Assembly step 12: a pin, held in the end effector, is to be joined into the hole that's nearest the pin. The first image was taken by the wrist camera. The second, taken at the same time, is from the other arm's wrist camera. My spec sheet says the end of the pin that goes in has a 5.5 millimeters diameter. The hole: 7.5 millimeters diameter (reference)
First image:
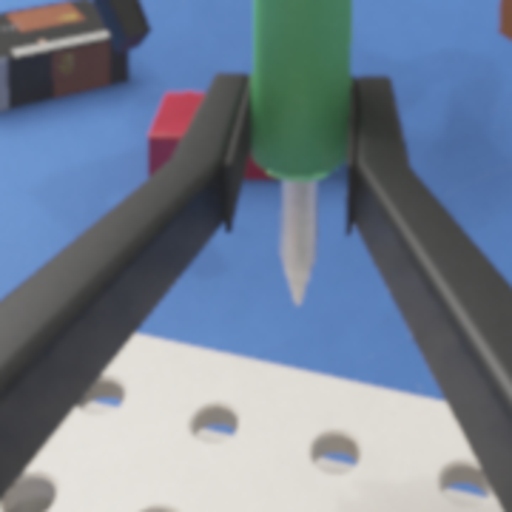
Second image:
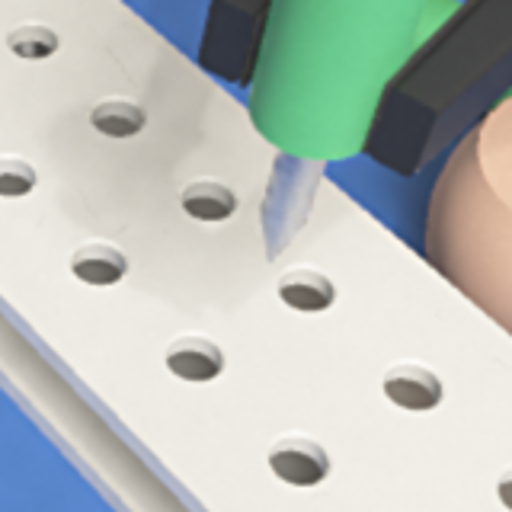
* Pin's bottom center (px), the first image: [298, 303]
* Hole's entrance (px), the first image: [336, 451]
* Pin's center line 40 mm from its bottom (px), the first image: [302, 47]
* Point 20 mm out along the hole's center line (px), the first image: [339, 332]
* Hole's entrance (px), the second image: [195, 356]
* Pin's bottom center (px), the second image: [270, 260]
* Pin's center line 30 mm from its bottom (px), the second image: [327, 70]
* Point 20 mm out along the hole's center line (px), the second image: [221, 256]
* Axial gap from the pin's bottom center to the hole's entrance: 24.3 mm
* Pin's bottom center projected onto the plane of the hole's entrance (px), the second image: [233, 382]
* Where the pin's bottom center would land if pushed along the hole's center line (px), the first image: [295, 448]

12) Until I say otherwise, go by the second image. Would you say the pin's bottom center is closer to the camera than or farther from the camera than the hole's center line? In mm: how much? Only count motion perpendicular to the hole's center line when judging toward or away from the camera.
Closer, 2.6 mm

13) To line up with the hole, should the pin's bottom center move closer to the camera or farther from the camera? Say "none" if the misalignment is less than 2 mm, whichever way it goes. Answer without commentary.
Farther

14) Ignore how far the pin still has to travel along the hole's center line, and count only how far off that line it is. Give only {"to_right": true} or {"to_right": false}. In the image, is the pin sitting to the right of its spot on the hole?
{"to_right": true}

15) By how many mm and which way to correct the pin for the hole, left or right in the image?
5.7 mm left

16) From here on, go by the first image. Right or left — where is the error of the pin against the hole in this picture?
Left

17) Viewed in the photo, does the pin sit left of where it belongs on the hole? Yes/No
Yes

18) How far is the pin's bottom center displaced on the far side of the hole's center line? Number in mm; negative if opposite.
0.6

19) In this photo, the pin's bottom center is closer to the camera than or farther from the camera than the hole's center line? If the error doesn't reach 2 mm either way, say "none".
none
